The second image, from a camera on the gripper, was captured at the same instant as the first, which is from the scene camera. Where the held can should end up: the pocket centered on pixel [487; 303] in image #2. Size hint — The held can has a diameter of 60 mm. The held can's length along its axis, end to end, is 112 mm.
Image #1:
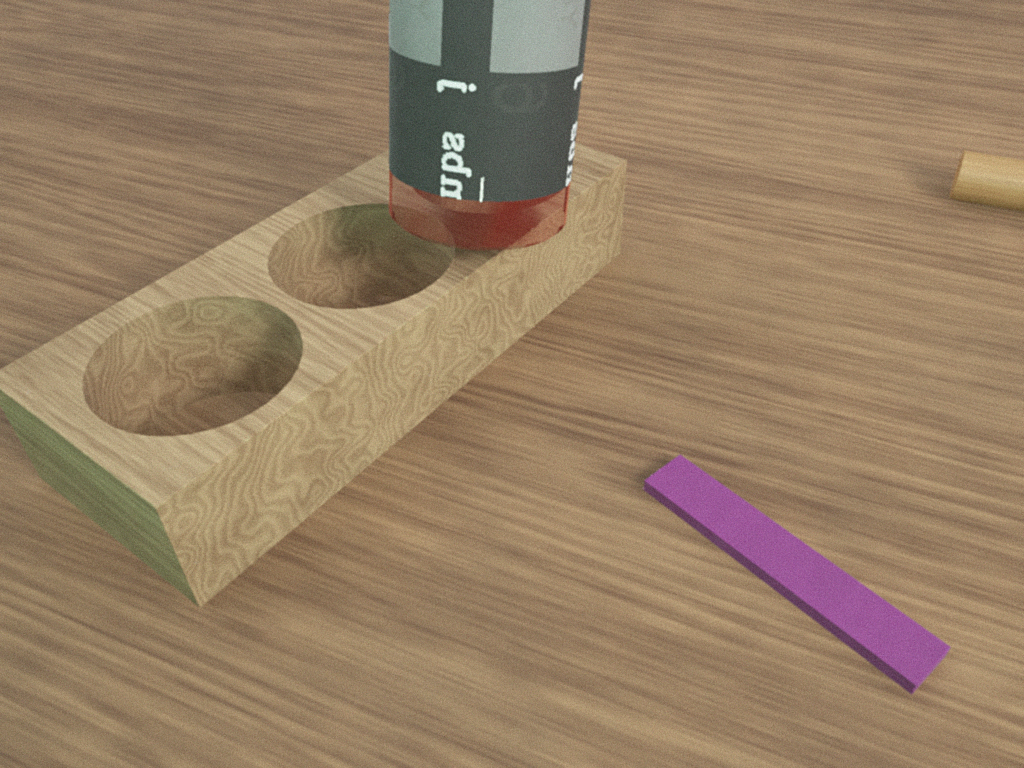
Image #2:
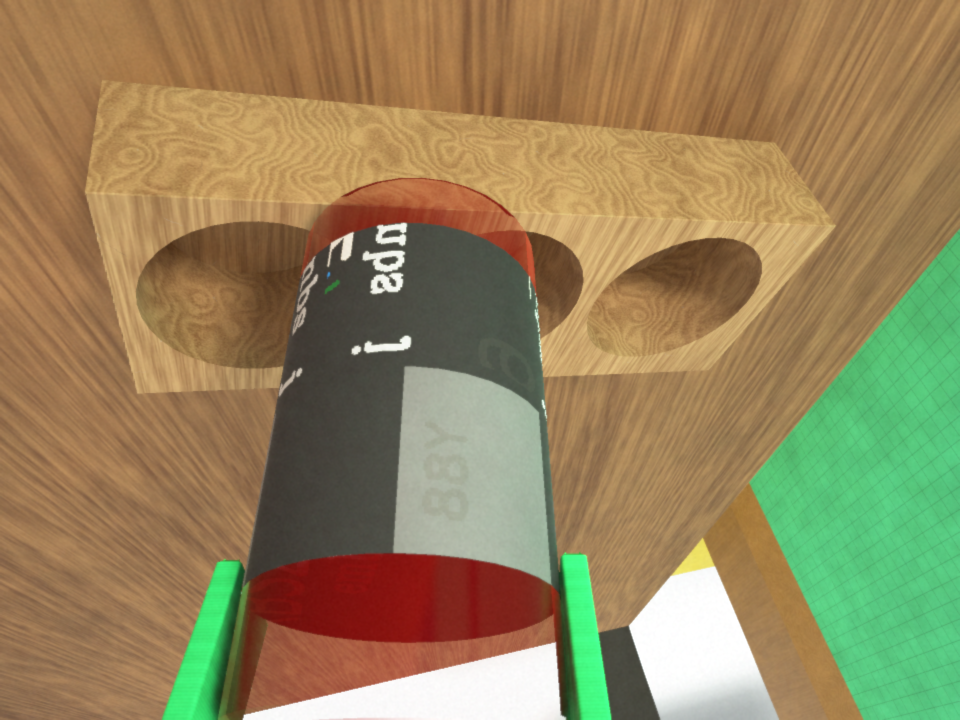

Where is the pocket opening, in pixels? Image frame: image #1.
(361, 252)
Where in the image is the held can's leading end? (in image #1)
(477, 217)
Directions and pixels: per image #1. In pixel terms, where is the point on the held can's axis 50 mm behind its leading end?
(486, 65)
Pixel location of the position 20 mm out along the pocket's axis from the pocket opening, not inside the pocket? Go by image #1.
(353, 201)
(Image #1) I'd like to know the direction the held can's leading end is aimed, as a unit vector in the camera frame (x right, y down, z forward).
[-0.07, 0.85, 0.52]
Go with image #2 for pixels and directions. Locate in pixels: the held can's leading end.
(420, 262)
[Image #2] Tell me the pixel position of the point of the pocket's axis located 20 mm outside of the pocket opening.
(502, 353)
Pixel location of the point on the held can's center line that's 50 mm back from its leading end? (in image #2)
(412, 424)
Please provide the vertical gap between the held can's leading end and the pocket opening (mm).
9.4 mm
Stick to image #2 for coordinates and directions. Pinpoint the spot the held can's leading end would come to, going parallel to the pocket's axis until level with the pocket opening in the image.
(415, 237)
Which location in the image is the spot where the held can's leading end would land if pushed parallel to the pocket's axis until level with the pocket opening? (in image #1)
(478, 240)
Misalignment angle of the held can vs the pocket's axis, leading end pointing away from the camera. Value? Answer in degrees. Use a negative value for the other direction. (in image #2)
+3
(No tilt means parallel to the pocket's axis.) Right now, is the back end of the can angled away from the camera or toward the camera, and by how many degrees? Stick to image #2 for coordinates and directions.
Toward the camera, 3 degrees
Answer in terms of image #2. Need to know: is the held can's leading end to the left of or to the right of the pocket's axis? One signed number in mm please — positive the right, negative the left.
-15.7
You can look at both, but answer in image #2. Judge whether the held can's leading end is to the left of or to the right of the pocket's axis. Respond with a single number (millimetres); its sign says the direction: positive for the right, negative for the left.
-15.7
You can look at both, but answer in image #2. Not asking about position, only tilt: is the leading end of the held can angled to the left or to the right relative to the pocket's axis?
Right
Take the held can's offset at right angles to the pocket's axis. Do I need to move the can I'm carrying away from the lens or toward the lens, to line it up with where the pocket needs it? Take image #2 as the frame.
I need to move it away from the lens.
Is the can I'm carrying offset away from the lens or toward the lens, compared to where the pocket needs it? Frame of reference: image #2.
It's offset toward the lens.
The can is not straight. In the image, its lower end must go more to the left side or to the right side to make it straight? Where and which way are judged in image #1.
right
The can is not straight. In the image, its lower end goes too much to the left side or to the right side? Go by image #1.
left
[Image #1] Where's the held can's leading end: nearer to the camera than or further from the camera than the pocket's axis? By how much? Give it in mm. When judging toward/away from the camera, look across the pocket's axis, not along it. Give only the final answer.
Further, 0.6 mm
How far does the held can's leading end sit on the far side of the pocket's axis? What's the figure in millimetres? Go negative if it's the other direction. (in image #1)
+0.6
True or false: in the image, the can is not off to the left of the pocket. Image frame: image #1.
True
